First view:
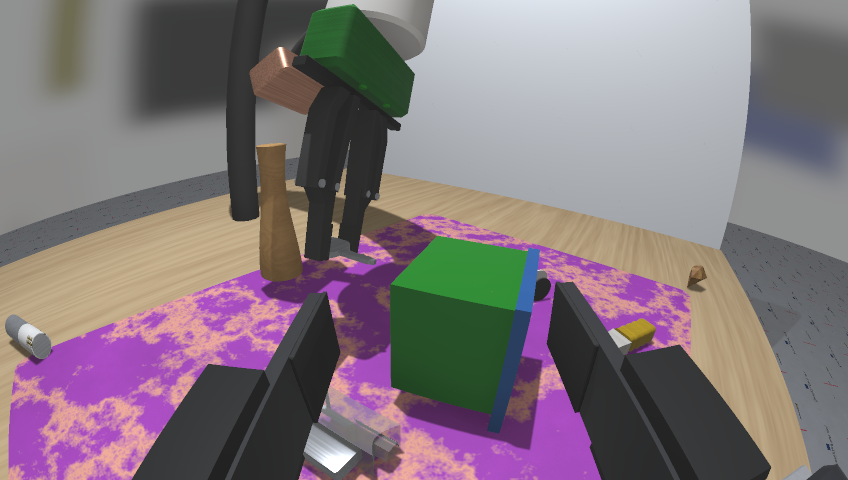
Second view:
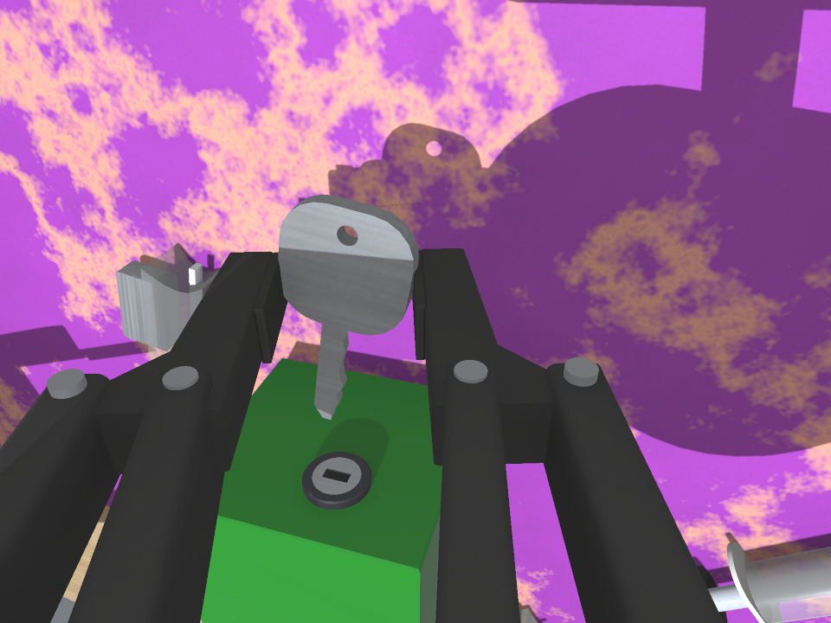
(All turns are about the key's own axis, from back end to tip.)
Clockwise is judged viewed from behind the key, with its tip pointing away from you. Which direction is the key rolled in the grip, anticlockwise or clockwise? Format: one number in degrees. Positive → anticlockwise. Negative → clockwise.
-16

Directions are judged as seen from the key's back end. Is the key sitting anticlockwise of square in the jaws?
no

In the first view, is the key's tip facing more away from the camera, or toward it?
toward

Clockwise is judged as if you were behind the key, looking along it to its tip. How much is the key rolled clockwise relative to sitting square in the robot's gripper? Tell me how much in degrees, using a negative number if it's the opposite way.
16

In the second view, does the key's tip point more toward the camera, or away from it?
away

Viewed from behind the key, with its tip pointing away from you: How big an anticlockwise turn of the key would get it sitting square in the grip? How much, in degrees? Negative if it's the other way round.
16
